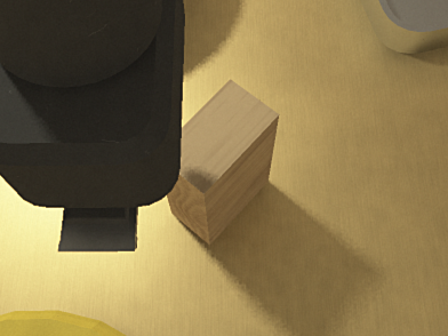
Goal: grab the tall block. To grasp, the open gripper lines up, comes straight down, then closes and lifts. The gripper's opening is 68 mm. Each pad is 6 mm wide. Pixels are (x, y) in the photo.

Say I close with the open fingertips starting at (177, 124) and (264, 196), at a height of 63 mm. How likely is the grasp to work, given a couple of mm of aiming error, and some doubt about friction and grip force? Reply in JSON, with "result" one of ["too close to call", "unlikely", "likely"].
{"result": "likely"}
